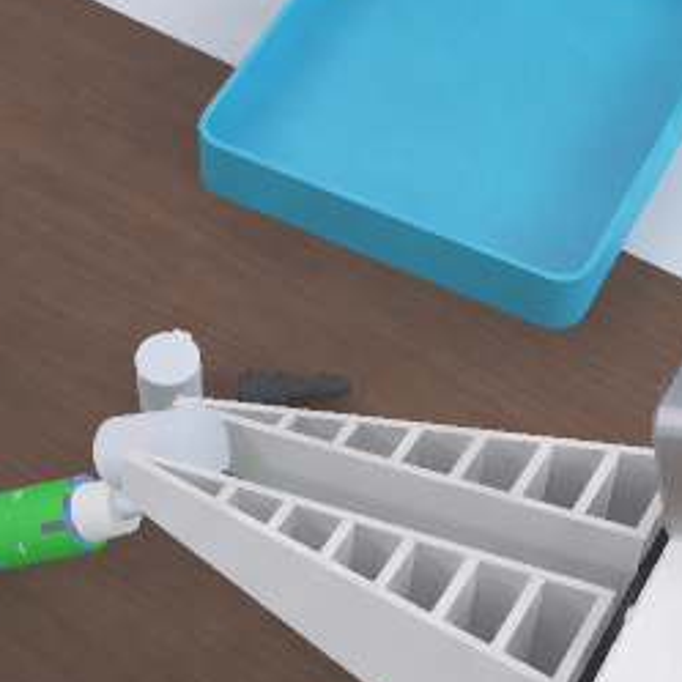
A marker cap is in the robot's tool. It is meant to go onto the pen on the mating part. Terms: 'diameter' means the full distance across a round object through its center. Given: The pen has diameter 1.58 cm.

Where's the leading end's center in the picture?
(119, 453)
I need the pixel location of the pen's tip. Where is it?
(148, 500)
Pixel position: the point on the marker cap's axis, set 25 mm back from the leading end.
(189, 445)
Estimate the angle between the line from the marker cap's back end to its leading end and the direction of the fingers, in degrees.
33.2°
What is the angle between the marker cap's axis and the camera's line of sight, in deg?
43.6°
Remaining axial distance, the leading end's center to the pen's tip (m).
0.0017 m
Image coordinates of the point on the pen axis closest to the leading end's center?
(153, 499)
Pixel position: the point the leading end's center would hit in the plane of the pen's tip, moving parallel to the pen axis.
(114, 454)
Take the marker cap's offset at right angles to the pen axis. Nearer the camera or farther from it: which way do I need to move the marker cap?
Farther from it.
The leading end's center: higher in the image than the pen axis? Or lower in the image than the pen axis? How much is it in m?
higher, 0.0133 m
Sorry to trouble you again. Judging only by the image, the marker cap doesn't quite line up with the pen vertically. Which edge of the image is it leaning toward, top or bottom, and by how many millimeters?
Top, 13.3 mm
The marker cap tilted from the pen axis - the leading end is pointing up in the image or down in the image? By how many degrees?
up, 4.4°
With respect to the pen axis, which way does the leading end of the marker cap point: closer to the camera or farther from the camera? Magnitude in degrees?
farther, 9.1°
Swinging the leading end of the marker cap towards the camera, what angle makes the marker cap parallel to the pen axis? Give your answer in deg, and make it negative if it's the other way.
9.1
